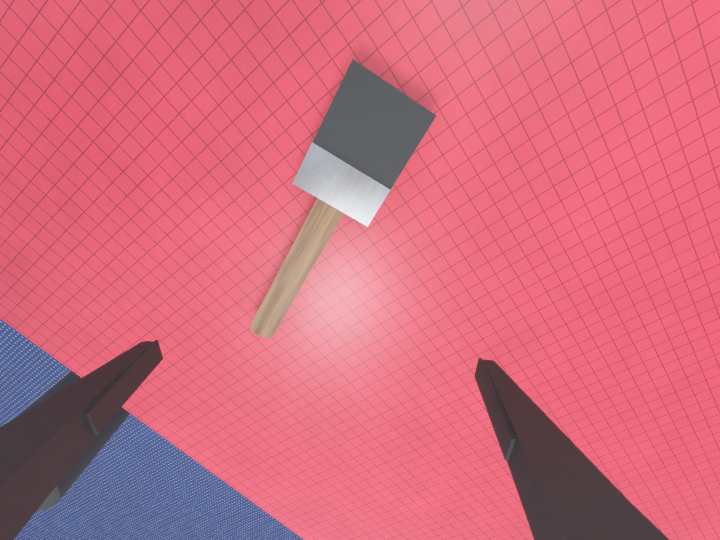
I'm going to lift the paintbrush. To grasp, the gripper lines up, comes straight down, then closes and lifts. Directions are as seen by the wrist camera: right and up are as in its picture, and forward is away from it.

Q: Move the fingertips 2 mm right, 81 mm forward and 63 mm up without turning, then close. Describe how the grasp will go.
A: The fingers miss it, and close on air.

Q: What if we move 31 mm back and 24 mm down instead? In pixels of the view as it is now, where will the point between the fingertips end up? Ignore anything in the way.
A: (299, 494)

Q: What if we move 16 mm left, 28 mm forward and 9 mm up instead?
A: (286, 319)

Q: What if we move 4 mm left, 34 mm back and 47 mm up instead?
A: (277, 185)

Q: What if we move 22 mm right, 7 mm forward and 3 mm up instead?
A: (383, 344)
